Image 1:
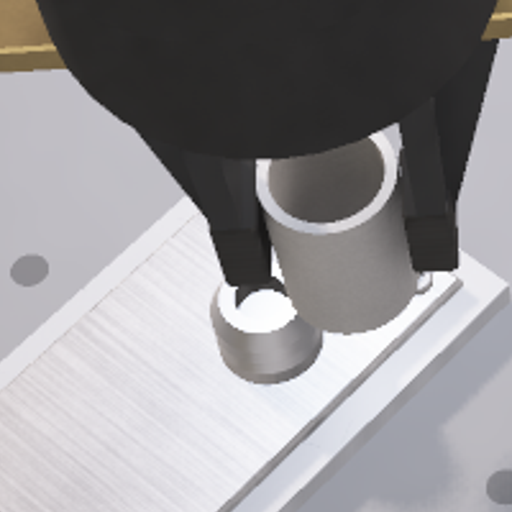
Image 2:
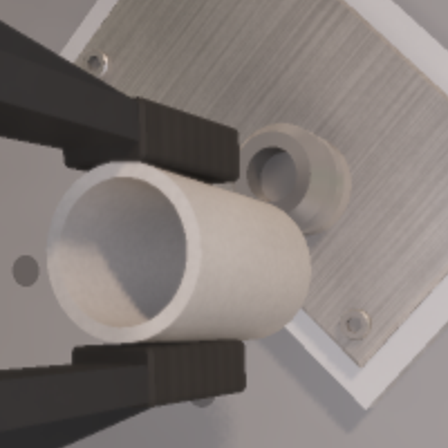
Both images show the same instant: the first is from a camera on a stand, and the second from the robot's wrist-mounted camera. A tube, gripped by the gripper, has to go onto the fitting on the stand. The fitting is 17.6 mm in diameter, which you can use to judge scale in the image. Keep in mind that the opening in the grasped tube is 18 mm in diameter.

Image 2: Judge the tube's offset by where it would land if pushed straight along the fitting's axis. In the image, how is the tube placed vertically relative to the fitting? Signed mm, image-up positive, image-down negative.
-15.6 mm
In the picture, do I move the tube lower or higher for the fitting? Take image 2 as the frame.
Move it higher in the picture.
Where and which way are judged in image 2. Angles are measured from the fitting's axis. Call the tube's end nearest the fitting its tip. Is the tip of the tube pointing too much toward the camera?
Yes
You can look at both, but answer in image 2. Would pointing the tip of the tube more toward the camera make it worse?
Yes
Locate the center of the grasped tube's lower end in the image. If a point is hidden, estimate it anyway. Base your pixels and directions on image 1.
(353, 277)
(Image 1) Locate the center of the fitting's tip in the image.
(260, 296)
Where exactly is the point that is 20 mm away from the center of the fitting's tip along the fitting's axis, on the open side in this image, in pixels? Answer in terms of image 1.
(244, 228)
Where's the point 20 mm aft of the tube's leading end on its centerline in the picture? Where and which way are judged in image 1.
(335, 211)
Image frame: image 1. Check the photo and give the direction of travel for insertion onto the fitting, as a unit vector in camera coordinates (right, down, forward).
[0.01, 0.54, 0.84]
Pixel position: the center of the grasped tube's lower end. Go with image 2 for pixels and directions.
(247, 270)
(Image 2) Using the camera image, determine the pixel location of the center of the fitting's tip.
(271, 174)
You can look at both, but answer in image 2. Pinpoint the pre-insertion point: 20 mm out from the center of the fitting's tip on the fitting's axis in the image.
(207, 151)
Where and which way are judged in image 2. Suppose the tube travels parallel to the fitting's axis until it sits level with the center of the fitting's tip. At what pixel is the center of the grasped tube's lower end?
(265, 272)
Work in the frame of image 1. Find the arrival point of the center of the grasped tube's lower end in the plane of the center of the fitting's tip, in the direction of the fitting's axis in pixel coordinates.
(356, 297)
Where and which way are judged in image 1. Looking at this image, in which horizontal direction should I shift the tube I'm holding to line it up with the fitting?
To the left.
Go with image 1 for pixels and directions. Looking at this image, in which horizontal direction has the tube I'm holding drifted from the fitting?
To the right.
